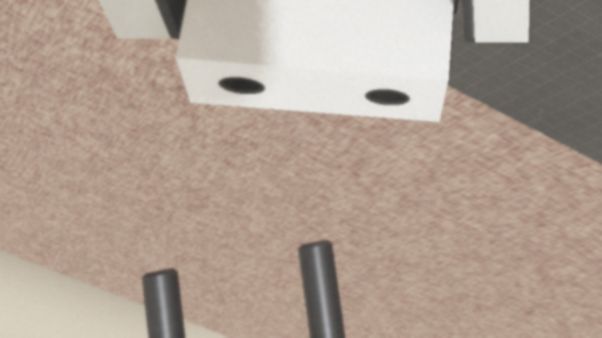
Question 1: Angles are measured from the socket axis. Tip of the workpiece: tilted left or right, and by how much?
Left by 15°
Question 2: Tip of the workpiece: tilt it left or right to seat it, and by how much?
Right by 15°
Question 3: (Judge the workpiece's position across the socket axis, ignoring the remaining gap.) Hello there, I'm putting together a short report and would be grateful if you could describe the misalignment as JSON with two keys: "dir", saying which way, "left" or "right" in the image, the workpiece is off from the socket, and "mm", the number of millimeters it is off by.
{"dir": "left", "mm": 6.7}
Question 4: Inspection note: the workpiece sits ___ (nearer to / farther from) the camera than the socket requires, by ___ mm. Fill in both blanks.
Farther from, 4.6 mm
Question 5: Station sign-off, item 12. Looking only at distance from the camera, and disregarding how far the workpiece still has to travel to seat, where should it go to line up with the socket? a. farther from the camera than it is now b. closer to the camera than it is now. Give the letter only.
b
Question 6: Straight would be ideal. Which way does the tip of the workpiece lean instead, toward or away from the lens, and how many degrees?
Toward the lens, 16°
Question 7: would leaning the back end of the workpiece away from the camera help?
no
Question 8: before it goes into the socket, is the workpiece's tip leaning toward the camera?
yes
